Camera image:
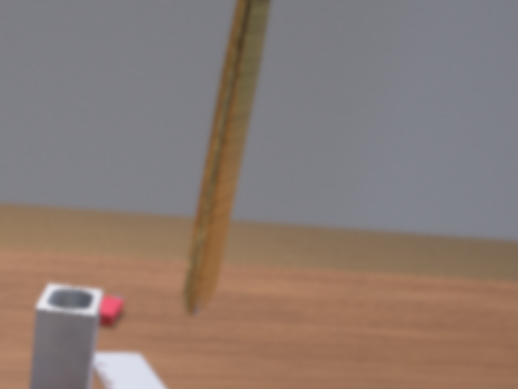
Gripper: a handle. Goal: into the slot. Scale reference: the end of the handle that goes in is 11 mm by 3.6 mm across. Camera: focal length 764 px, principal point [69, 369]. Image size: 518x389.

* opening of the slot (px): [70, 298]
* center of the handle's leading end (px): [196, 309]
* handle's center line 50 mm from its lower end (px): [249, 25]
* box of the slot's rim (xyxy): [46, 288, 94, 310]
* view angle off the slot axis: 75°
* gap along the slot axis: 1 mm
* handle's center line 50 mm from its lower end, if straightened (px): [240, 25]
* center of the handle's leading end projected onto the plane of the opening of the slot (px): [195, 312]
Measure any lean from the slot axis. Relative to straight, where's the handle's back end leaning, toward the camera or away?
It's leaning toward the camera.
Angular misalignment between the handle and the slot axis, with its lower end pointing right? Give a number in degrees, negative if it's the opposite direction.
-1
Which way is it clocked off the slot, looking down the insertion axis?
Clockwise
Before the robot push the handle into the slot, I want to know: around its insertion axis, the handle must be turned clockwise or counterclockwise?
Counterclockwise
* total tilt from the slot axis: 7°
